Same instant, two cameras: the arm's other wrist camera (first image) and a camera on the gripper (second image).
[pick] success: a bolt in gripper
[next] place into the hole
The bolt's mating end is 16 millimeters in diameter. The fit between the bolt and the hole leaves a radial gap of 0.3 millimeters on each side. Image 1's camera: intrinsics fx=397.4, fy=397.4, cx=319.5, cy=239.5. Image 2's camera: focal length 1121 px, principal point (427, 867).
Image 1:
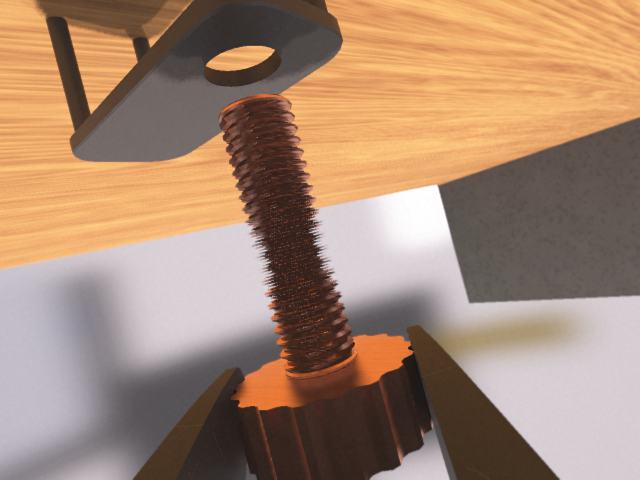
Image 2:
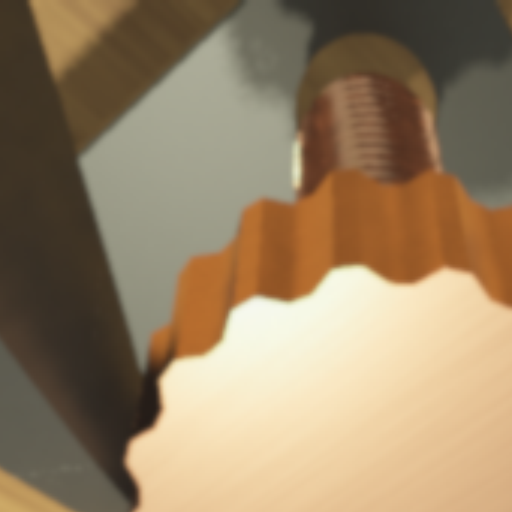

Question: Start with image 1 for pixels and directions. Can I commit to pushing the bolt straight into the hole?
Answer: Yes. It's lined up and straight, so push it straight in.
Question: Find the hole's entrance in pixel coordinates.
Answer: (243, 68)
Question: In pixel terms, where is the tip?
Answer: (254, 109)
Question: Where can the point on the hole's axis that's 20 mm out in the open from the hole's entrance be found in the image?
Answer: (267, 159)
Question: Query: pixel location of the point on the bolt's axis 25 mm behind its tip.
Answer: (284, 224)
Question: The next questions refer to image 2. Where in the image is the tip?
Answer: (368, 151)
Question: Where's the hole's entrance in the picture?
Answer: (366, 119)
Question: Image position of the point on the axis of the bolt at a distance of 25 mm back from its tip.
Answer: (375, 255)
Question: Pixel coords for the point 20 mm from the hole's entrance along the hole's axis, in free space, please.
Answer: (371, 193)
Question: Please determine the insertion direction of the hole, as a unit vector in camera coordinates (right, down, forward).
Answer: [-0.06, -0.79, 0.60]
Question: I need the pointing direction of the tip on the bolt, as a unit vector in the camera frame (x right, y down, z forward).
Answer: [-0.06, -0.79, 0.61]
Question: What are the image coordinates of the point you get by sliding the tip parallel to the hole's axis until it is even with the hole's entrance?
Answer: (366, 119)
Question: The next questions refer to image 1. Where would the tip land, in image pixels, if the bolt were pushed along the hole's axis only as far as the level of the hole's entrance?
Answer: (243, 67)
